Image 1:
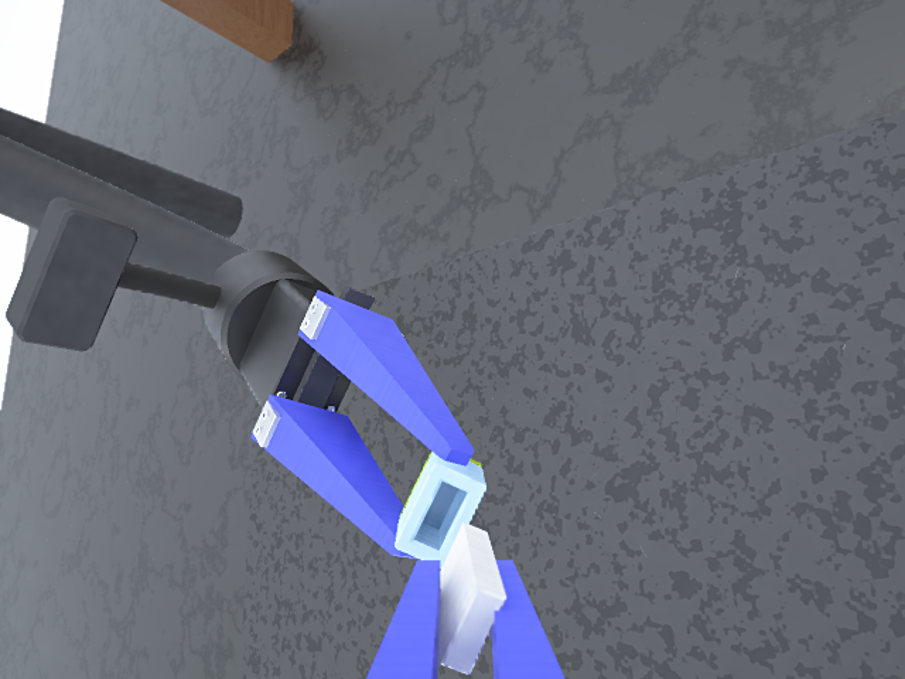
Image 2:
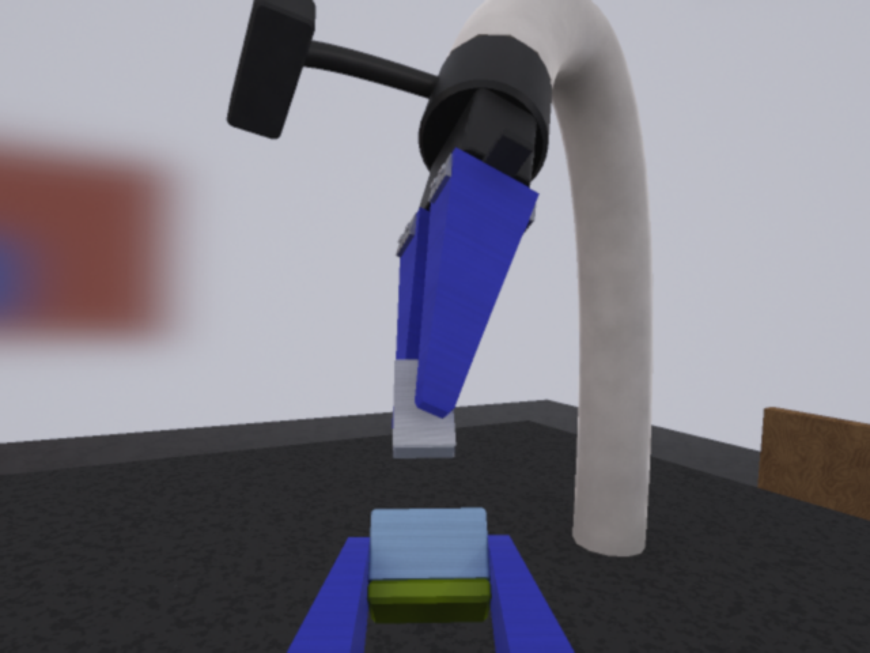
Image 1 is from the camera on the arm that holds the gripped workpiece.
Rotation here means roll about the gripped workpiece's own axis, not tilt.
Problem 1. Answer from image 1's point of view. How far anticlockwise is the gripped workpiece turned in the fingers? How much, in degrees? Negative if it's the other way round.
-25
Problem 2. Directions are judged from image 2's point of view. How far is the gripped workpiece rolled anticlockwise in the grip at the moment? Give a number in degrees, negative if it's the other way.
25
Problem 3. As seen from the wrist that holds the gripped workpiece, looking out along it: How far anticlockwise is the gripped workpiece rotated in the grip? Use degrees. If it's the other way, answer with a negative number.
-25
